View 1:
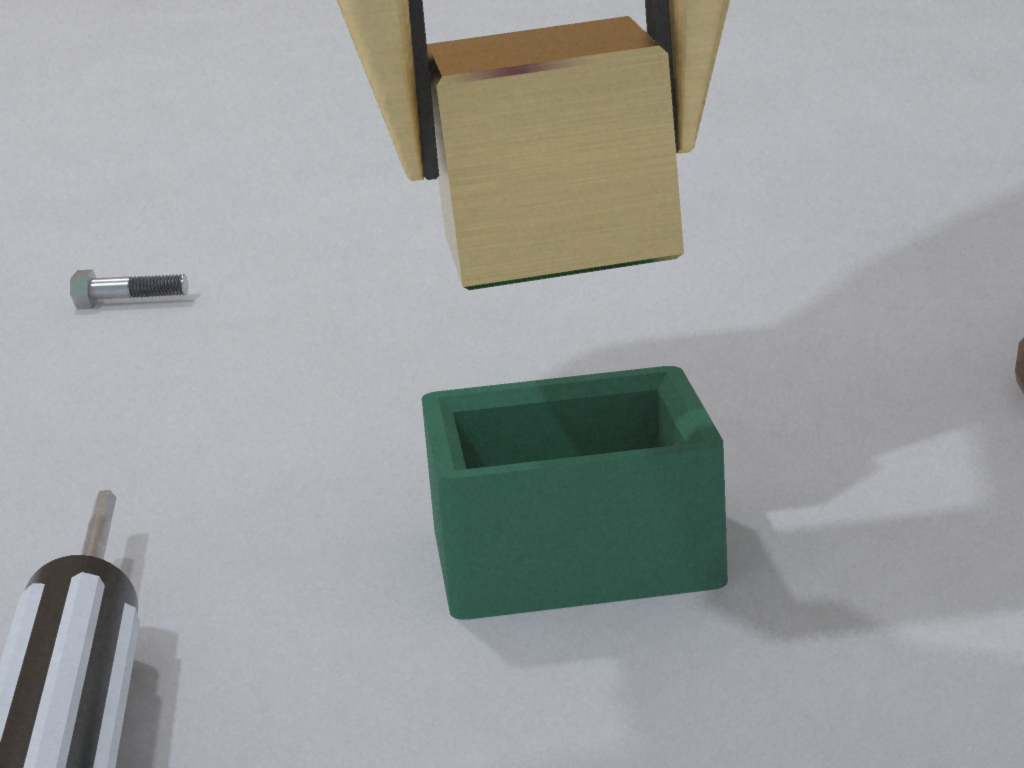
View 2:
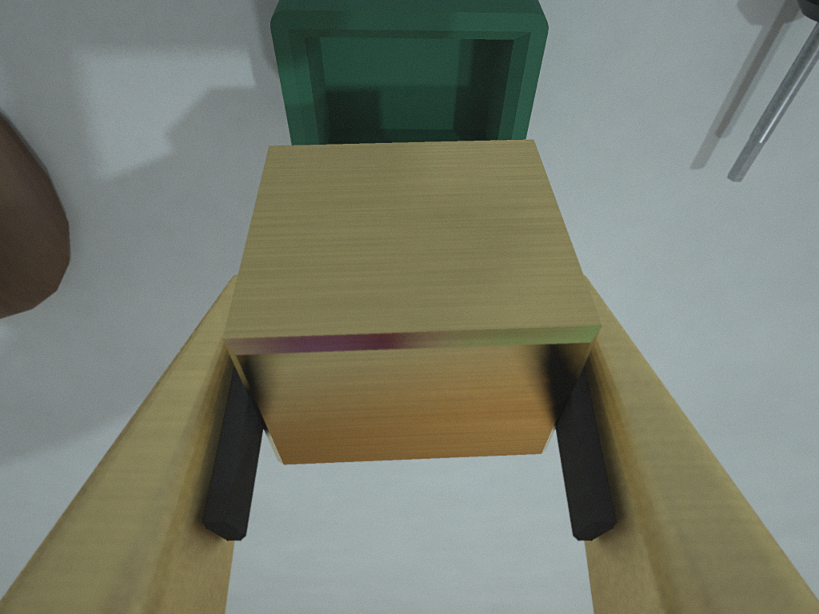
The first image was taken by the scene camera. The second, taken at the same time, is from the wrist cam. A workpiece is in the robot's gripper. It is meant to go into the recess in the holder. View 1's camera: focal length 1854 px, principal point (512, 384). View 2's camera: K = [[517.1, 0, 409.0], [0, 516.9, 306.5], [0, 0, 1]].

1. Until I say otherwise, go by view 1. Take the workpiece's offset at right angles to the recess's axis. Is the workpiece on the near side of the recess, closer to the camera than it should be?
Yes
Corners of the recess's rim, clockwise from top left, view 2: (302, 42), (515, 45), (493, 178), (321, 176)
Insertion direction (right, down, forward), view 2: [0.00, -0.77, 0.64]
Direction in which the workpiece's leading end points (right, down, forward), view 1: [0.11, 0.92, 0.38]
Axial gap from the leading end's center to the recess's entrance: 26.7 mm
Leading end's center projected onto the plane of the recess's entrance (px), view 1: (572, 420)
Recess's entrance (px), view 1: (566, 418)
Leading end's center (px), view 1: (561, 251)
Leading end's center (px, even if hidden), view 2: (403, 214)
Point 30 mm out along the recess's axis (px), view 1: (553, 228)
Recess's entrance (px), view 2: (408, 117)
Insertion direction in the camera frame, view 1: [0.07, 0.93, 0.37]
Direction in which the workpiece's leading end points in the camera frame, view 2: [-0.04, -0.76, 0.65]
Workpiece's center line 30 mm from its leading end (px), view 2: (413, 409)
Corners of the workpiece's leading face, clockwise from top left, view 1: (453, 244), (645, 215), (676, 259), (469, 290)
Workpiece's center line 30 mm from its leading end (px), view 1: (539, 47)
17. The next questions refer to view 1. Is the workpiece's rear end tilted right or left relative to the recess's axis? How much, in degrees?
Left, 2°
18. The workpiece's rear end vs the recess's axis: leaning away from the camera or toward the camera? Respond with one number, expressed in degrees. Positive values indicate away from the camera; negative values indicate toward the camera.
-1
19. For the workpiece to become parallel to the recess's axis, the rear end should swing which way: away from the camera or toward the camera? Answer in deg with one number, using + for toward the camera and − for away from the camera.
-1
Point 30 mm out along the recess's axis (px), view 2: (408, 236)
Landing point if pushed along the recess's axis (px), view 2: (404, 112)
